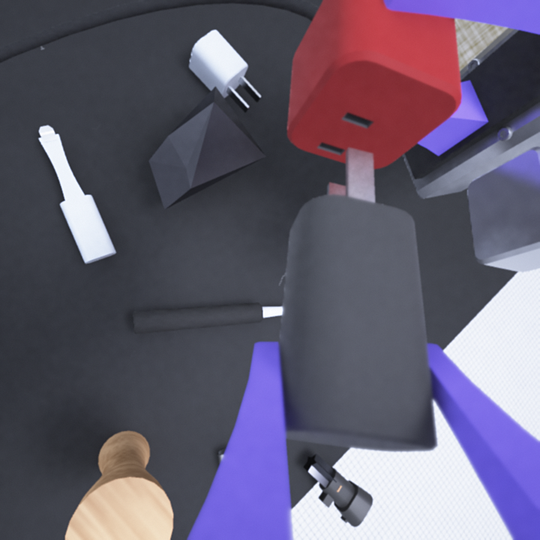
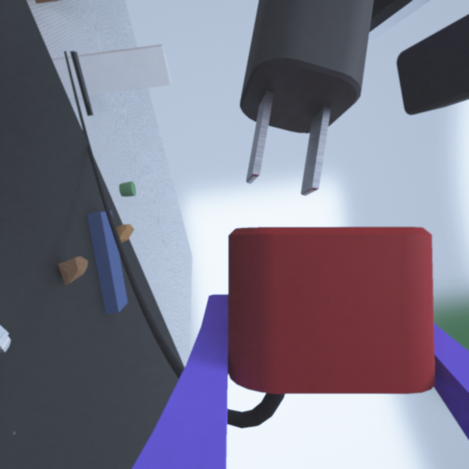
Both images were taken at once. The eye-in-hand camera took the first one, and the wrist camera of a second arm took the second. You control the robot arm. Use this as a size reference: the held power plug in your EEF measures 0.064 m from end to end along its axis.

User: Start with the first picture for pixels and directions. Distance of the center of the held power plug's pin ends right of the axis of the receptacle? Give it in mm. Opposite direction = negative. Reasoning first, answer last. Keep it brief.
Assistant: Tip at (348, 169), receptacle at (343, 135)
Gap along the axis ≈ 9.2 mm
Pushed straight in, it lands at (349, 139)
Its miss has a component of 5.7 px right
Scale that way ≈ 3.9 px/mm
Offset = 5.7 / 3.9 = 1.5 mm
Answer: 1.5
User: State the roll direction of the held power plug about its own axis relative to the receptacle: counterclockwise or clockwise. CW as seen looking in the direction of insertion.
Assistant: counterclockwise
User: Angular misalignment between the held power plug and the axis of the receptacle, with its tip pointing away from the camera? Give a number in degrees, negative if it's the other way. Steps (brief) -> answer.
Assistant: If it were straight, the held power plug would be seen about 57° from end-on
It's seen about 46° from end-on
Its tail end leans 57 - 46 = 11° closer to the camera, so its tip points farther from the camera
Answer: 11
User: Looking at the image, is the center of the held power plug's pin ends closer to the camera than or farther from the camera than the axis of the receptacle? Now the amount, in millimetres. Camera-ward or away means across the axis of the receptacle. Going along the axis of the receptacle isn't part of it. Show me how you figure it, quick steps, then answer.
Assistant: The first picture: tip at (348, 169), receptacle at (343, 135)
The second picture: tip at (281, 186), receptacle at (282, 230)
Let g be the gap along the axis, d the offset away from the first picture's camera, and s the offset to the right in the first picture
s ≈ 1.5 mm
In the first picture it looks 8.3 mm out along the axis: 0.79 g + 0.61 d - 0.01 s = 8.3
In the second picture it looks -0.3 mm across the axis (right is positive): -0.76 d + 0.65 s = -0.3
Solving: g = 9.2 mm, d = 1.7 mm
Answer: farther, 1.7 mm
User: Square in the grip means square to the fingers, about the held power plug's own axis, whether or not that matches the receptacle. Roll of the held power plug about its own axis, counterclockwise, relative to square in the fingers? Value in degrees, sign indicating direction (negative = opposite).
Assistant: -11
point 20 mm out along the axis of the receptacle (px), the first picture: (342, 204)
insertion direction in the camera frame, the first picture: [0.08, -0.95, 0.30]
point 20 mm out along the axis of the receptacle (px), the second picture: (282, 139)
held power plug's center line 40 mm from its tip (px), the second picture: (308, 18)
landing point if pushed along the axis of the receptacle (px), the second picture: (281, 230)
